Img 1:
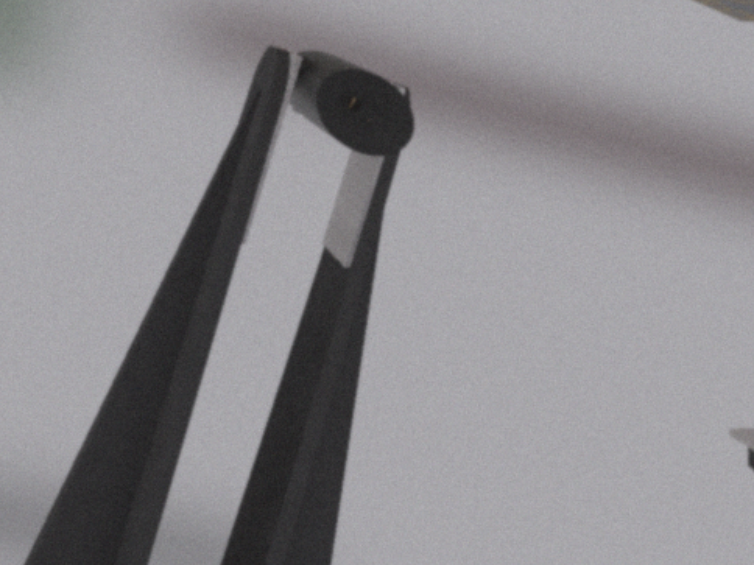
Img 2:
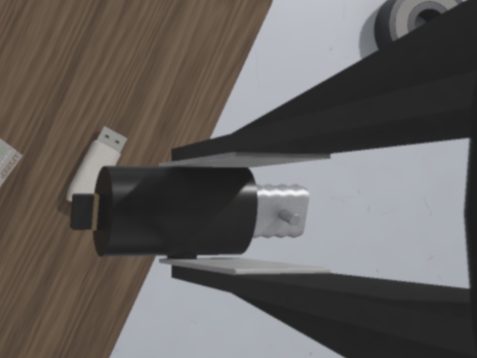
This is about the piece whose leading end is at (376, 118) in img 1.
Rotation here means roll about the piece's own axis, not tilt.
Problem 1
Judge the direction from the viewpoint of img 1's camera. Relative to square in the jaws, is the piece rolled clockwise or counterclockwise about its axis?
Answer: Clockwise

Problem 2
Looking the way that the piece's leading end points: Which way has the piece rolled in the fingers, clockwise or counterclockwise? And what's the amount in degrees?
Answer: Counterclockwise, 16.3 degrees

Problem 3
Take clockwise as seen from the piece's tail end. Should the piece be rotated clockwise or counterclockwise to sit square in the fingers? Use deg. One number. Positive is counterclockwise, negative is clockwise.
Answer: -16.3

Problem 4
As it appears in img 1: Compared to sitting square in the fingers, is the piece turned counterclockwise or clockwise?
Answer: Clockwise
